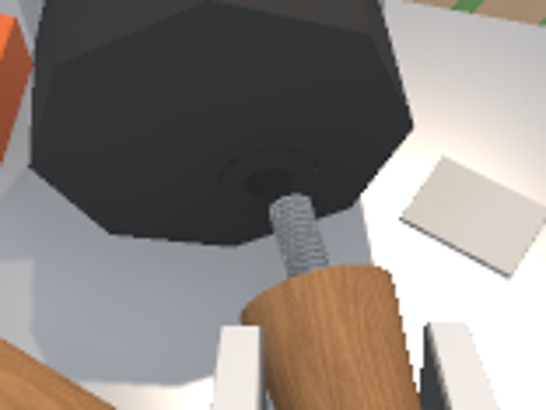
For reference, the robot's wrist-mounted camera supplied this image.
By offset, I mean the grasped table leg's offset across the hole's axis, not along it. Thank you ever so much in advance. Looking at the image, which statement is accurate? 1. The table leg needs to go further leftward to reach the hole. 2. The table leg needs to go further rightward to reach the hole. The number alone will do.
1
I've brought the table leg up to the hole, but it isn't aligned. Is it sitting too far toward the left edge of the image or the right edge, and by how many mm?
The right edge, 4 mm
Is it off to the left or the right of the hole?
right
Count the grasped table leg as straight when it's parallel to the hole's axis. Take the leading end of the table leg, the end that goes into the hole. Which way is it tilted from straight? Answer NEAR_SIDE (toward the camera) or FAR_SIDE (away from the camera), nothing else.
NEAR_SIDE
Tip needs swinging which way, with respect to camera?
Away from the camera.
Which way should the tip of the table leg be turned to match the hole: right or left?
Right
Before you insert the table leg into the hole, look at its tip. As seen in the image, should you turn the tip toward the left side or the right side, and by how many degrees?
The right side, 7 degrees
